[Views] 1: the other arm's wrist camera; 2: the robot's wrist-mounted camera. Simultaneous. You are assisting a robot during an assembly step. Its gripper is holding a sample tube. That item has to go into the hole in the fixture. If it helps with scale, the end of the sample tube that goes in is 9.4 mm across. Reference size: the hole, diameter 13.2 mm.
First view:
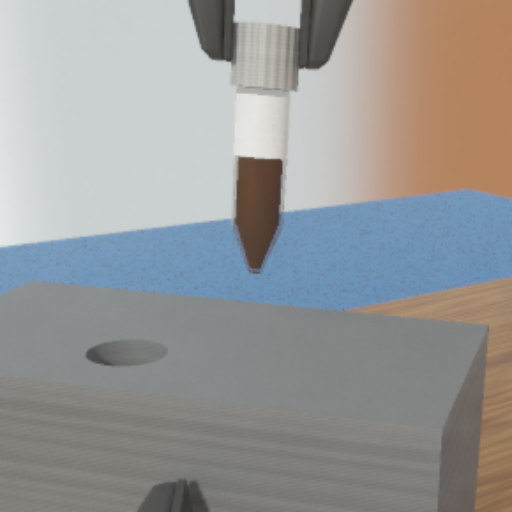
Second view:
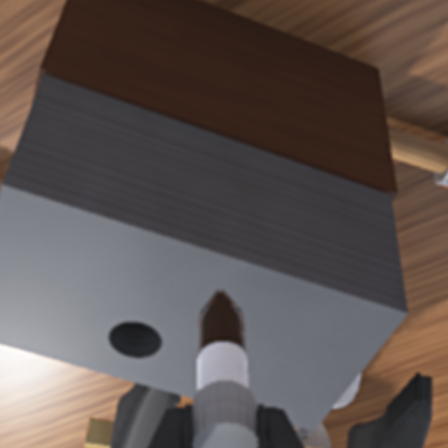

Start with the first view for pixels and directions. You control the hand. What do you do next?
Tilt the sample tube's back end 4.5 degrees to the left and 4.9 degrees nearer to the camera, pivoting on its tip. Move the sample tube 23 mm to the left and 22 mm nearer to the camera. Then guide it straight in.
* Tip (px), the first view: (254, 272)
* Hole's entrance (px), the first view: (127, 352)
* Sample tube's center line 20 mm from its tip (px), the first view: (260, 161)
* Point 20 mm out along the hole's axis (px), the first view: (117, 231)
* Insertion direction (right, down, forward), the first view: [-0.03, 0.92, 0.40]
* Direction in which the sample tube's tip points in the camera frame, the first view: [-0.09, 0.95, 0.30]
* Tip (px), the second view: (220, 293)
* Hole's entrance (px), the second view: (135, 340)
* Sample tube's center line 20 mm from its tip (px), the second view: (222, 357)
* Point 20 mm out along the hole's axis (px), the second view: (124, 404)
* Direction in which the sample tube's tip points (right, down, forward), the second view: [0.00, -0.69, 0.73]
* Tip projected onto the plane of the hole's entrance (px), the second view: (221, 270)
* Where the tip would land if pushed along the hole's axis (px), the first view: (255, 309)
